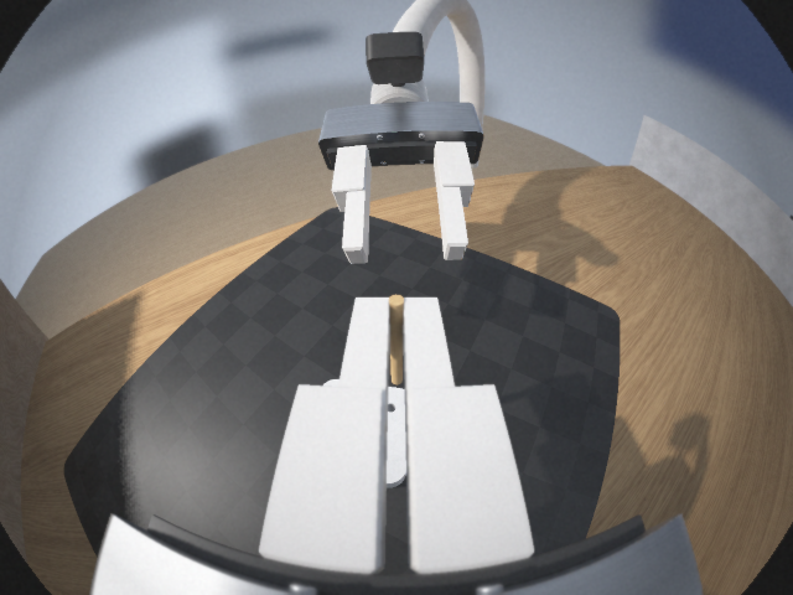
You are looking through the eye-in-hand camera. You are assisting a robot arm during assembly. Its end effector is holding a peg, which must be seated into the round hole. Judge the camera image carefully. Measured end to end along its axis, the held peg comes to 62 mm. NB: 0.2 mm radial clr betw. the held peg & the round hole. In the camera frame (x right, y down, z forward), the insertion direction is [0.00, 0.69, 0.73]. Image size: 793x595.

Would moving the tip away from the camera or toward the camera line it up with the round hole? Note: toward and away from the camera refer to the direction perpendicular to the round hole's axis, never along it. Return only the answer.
toward
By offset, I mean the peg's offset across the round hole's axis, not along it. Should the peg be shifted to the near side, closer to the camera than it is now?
Yes
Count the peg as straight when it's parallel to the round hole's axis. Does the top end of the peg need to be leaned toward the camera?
Yes
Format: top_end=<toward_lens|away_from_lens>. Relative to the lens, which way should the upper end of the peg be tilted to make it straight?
top_end=toward_lens
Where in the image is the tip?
(396, 379)
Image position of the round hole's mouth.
(390, 407)
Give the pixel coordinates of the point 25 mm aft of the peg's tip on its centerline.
(396, 354)
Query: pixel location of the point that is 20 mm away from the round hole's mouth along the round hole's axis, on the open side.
(390, 396)
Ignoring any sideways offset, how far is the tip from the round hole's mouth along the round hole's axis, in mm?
35.6 mm
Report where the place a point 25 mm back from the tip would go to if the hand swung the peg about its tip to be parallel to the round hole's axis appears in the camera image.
(396, 357)
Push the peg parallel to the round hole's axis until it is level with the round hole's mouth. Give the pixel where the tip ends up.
(396, 403)
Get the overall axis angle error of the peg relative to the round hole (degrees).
4
